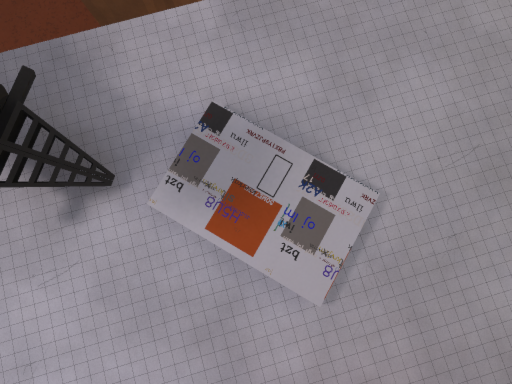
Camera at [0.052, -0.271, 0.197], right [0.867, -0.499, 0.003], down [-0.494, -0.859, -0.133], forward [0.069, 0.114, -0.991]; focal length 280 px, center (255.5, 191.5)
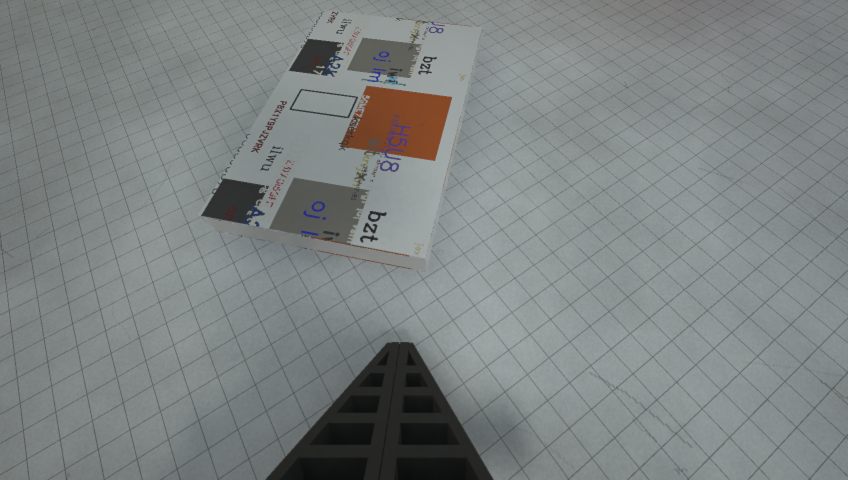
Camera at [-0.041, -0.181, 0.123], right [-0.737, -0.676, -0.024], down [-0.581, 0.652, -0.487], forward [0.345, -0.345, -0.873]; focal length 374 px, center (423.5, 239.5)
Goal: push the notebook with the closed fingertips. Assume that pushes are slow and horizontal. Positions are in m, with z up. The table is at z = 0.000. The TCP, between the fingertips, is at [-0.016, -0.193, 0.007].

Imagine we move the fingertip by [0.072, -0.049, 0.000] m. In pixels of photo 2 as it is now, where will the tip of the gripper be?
[358, 144]

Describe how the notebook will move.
It slides along with almost no turn.
